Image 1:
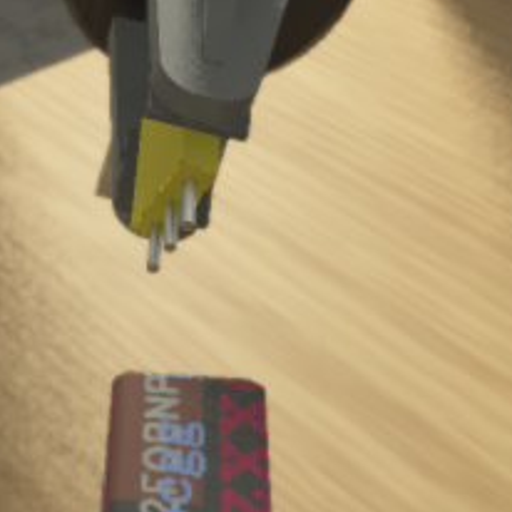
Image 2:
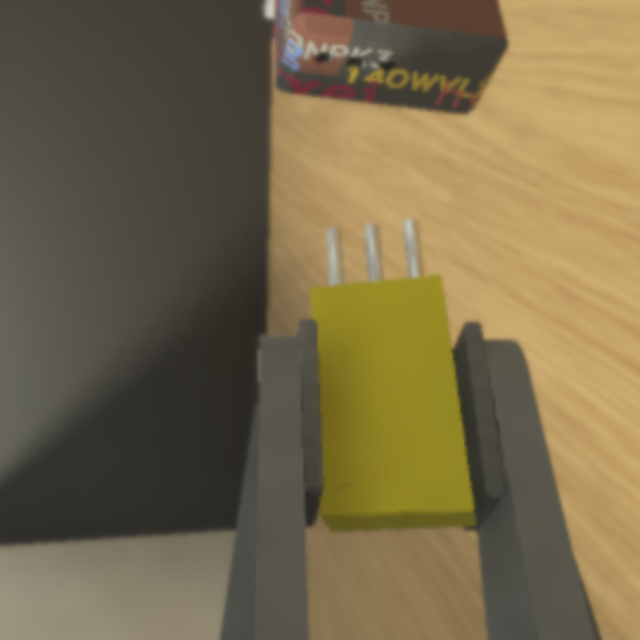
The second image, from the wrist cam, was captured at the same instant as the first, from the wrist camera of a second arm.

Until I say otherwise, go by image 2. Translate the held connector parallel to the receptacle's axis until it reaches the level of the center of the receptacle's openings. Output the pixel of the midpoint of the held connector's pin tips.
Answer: (357, 63)
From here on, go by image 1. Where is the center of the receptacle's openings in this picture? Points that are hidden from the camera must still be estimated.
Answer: (165, 414)
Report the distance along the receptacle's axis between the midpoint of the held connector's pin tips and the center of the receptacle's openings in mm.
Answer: 29.8 mm
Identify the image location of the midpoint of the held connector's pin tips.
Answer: (169, 248)
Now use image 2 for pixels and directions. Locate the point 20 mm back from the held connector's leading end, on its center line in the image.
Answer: (385, 371)
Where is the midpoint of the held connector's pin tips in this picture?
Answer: (372, 227)
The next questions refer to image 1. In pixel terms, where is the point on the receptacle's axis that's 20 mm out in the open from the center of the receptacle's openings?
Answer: (167, 297)
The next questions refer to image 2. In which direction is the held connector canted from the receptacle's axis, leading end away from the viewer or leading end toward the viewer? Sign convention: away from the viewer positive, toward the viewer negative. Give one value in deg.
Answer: -2
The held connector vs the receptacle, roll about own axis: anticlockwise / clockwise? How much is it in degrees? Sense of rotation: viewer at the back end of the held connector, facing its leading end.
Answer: 23° anticlockwise
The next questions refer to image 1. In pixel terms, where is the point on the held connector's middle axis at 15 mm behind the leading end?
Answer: (174, 179)
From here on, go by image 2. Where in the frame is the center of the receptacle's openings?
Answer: (356, 62)
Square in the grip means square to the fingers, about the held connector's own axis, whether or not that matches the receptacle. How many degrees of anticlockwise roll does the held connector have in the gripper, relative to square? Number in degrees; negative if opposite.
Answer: 13
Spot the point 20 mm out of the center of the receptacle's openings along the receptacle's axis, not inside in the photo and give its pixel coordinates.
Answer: (365, 167)
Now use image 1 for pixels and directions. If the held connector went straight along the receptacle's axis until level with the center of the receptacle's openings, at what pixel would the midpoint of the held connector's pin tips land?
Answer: (166, 415)
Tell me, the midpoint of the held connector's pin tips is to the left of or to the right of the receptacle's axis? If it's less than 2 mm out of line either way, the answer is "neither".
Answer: neither
